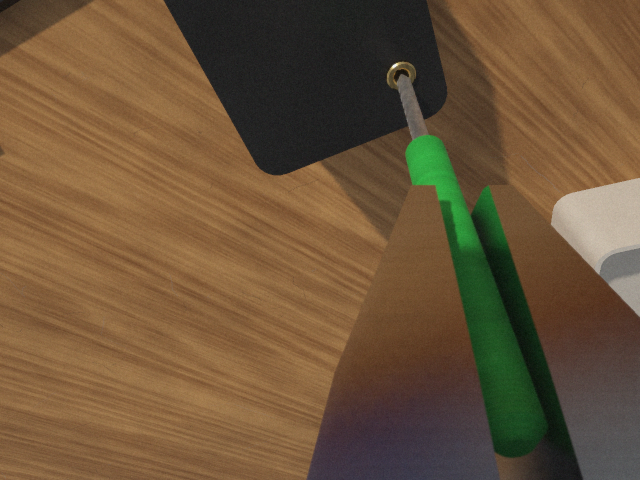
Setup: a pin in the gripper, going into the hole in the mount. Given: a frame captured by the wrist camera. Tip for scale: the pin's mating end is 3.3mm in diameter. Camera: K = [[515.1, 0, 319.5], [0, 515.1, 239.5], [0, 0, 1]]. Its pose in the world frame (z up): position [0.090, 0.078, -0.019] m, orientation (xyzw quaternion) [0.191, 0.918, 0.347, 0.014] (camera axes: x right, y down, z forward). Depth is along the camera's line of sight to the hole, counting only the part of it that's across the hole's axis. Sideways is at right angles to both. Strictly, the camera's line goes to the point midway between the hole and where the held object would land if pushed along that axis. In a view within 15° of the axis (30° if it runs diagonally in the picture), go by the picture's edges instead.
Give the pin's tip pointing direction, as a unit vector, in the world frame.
[-0.10, 0.05, -0.99]
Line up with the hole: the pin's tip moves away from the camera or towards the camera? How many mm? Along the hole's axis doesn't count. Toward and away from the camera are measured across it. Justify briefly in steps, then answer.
Tip at (401, 74), hole at (401, 77)
Gap along the axis ≈ 0.8 mm
Pushed straight in, it lands at (400, 73)
Its miss has a component of 3.6 px towards the camera
Scale that way ≈ 3.69 px/mm
Offset = 3.6 / 3.69 = 1.0 mm
Answer: away, 1.0 mm
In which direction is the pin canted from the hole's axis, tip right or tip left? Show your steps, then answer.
Tip at (401, 74)
50 mm back along its center line: (436, 190)
If it were straight, that would be at (467, 192)
The difference has a component of 25.9 px left
At about 6.08 px/mm, that's 25.9 / 6.08 = 4.3 mm
Its rear end leans asin(4.3 / 50) = 5° that way, so its tip points right
Answer: right
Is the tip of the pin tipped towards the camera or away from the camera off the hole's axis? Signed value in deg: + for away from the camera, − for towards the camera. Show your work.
If it were straight, the pin would be seen about 27° from end-on
It's seen about 24° from end-on
Its rear end leans 27 - 24 = 3° towards the camera, so its tip points away from the camera
Answer: 3
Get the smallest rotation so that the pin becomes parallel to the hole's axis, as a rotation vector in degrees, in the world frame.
[-3, -6, 0]
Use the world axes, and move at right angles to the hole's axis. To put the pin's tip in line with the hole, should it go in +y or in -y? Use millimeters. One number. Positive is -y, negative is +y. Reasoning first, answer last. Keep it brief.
Move right ≈ -0.2 mm, along [-0.98, -0.20, 0.00]
Move away from the camera ≈ 1.0 mm, along [-0.20, 0.98, 0.00]
y: -0.2 × -0.2 + 1.0 × 0.98 = 1.0 mm
Answer: -1.0
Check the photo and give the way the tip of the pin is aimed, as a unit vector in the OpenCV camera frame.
[0.00, -0.64, 0.77]
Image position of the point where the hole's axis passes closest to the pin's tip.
(402, 78)
